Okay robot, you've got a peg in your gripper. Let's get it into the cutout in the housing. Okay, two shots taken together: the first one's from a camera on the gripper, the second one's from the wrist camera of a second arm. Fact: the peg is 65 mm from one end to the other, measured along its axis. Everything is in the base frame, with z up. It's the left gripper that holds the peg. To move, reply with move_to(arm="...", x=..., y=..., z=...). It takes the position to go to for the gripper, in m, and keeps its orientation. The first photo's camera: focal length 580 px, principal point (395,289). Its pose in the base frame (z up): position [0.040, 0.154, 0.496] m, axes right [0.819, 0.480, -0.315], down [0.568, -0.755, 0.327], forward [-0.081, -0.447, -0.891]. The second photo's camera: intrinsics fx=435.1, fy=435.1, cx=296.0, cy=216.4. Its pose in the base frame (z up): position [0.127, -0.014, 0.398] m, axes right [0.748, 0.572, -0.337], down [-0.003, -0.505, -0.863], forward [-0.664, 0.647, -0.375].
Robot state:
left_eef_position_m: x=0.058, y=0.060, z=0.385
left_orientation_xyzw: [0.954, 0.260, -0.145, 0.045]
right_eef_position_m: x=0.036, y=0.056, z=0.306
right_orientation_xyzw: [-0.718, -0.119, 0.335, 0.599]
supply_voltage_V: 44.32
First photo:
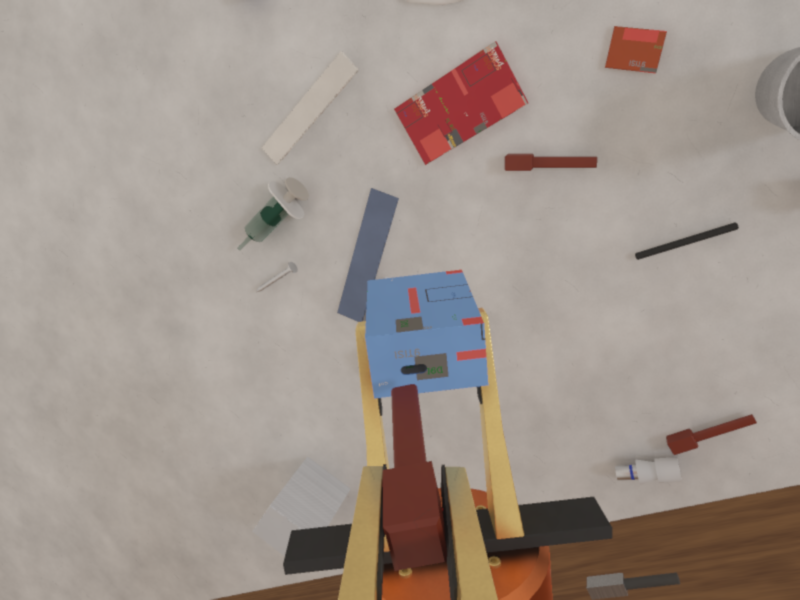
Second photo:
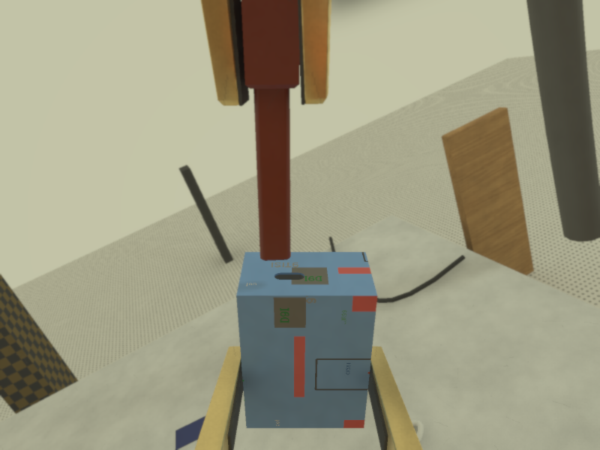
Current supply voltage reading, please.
44.32 V
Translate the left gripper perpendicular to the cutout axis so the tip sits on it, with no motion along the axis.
move_to(arm="left", x=0.059, y=0.064, z=0.384)
